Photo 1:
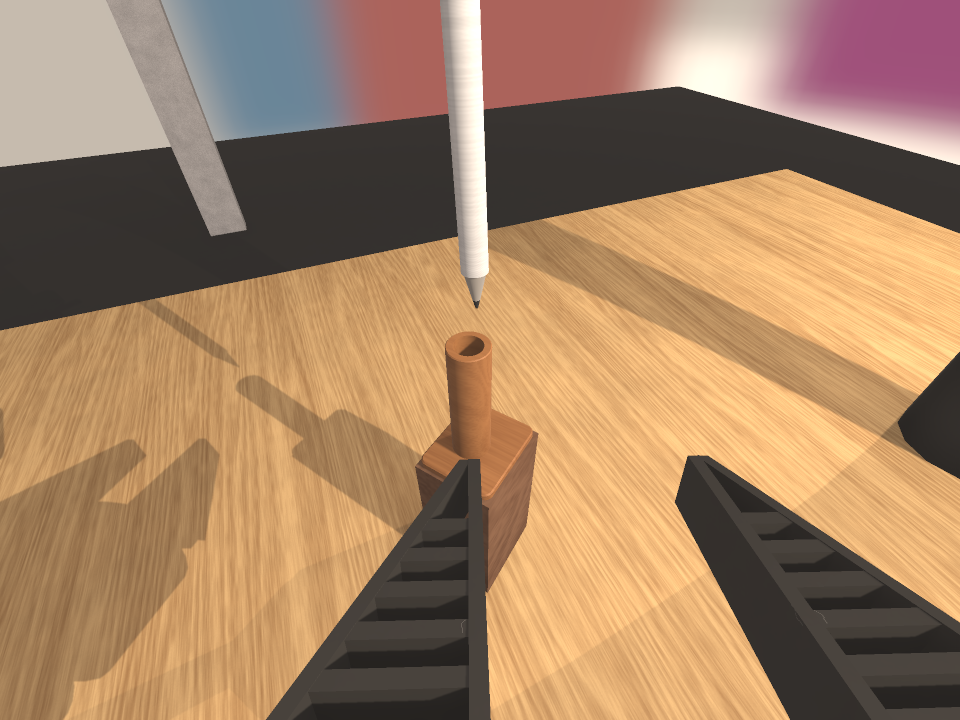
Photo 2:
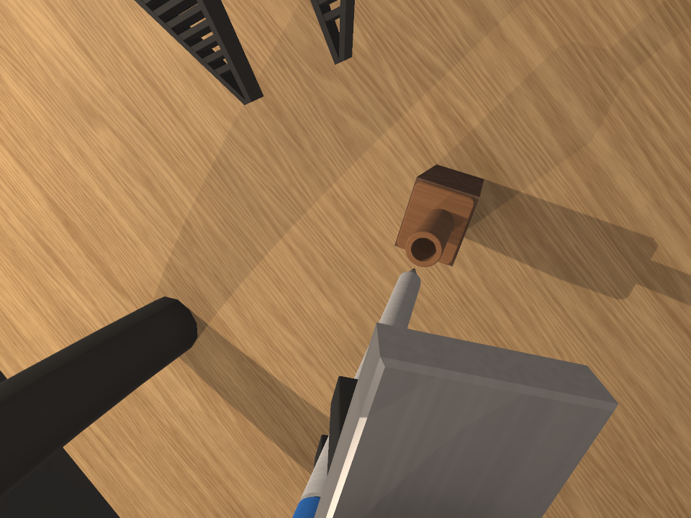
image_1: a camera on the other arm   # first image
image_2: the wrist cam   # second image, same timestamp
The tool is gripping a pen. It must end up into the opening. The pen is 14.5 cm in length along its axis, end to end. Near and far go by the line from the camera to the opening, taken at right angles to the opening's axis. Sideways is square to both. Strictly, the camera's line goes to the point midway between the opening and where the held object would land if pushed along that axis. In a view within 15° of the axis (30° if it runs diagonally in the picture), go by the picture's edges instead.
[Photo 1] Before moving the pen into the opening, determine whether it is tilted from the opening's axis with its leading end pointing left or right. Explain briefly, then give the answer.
Leading end at (476, 307)
50 mm back along its center line: (469, 171)
If it were straight, that would be at (474, 174)
The difference has a component of 5.5 px left
At about 3.24 px/mm, that's 5.5 / 3.24 = 1.7 mm
Its rear end leans asin(1.7 / 50) = 2° that way, so its leading end points right
Answer: Right
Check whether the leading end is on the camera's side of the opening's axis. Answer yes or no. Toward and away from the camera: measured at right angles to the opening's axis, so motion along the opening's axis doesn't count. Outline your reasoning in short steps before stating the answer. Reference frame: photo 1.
Photo 1: leading end at (476, 307), opening at (468, 345)
Photo 2: leading end at (414, 269), opening at (423, 249)
Let g be the gap along the axis, d the offset away from photo 1's camera, and s the offset to the right in photo 1
s ≈ 3.6 mm
In photo 1 it looks 14.3 mm out along the axis: 0.76 g + 0.65 d - 0.01 s = 14.3
In photo 2 it looks 1.0 mm across the axis (right is positive): 0.7 d - 0.72 s = 1.0
Solving: g = 14.5 mm, d = 5.1 mm
Answer: No
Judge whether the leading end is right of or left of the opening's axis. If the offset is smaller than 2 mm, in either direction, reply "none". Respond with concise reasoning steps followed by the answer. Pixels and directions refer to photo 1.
Leading end at (476, 307), opening at (468, 345)
Gap along the axis ≈ 14.4 mm
Pushed straight in, it lands at (477, 337)
Its miss has a component of 8.9 px right
Scale that way ≈ 2.51 px/mm
Offset = 8.9 / 2.51 = 3.5 mm
Answer: Right
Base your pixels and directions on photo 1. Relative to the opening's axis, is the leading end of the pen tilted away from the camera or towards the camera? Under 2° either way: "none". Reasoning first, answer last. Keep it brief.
If it were straight, the pen would be seen about 54° from end-on
It's seen about 58° from end-on
Its rear end leans 58 - 54 = 4° away from the camera, so its leading end points towards the camera
Answer: Towards
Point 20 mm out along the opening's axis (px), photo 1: (467, 303)
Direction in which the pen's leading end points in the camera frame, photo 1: [0.04, 0.78, 0.63]
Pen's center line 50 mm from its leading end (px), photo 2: (395, 317)
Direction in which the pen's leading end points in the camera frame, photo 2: [0.29, -0.34, 0.90]
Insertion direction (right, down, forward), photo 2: [0.33, -0.29, 0.90]
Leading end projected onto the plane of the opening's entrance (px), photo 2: (419, 260)
